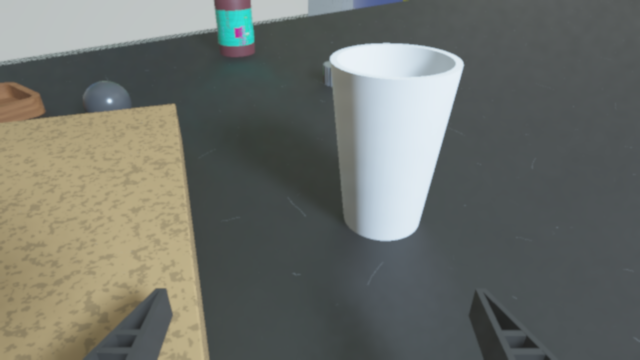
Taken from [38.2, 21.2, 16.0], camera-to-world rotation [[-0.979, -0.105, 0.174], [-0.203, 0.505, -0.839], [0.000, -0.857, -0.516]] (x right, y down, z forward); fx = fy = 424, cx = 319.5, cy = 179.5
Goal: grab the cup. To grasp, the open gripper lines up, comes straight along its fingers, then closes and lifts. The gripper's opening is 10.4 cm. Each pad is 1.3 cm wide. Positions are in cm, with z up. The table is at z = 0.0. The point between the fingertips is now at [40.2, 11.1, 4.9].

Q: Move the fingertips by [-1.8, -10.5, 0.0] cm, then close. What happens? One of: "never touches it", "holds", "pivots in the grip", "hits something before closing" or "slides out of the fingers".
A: slides out of the fingers

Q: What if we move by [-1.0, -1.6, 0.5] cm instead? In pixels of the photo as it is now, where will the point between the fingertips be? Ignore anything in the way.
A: [356, 264]

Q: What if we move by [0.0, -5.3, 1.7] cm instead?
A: [345, 181]
